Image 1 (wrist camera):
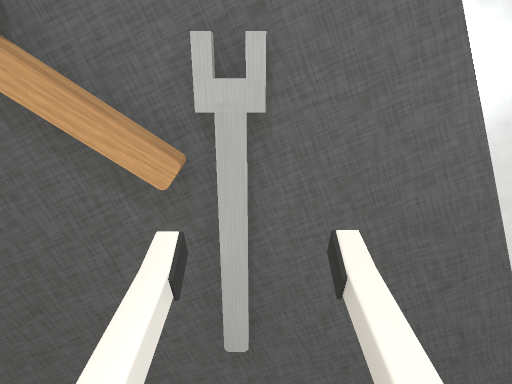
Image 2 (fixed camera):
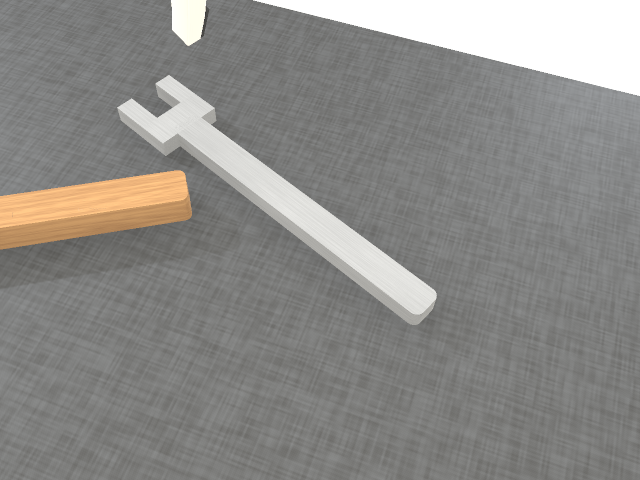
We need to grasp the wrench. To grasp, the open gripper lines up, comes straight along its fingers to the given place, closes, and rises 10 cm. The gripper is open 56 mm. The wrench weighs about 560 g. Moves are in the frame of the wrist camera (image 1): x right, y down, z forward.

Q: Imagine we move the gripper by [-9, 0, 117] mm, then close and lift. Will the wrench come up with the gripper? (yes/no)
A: yes

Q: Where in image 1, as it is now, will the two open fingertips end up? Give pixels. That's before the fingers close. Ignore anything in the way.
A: [206, 218] and [281, 217]

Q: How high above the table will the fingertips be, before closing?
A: 7 mm
